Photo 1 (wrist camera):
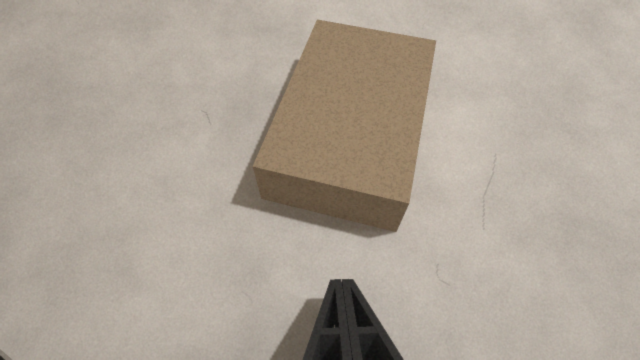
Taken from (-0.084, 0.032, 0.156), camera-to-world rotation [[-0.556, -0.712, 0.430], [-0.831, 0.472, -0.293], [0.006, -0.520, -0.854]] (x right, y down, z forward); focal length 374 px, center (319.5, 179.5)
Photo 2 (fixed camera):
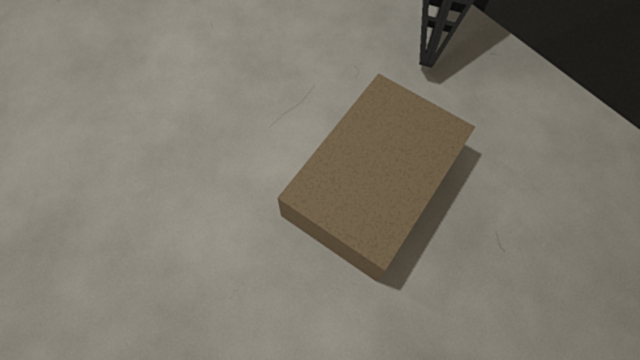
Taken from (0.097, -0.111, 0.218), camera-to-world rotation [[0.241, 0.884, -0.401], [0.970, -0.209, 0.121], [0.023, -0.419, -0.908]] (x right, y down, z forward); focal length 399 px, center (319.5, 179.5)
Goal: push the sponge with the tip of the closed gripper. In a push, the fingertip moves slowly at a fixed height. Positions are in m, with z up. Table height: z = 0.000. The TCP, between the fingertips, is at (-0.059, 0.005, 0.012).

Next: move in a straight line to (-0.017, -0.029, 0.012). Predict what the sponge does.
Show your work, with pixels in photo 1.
The push goes from (341, 297) to (348, 175).
In photo 1, it goes mostly up.
The center of mass is at (353, 115).
The push's line passes through the center of mass.
Pushing up, through the center of mass, slides it with almost no turn.
Answer: It slides along with almost no turn.
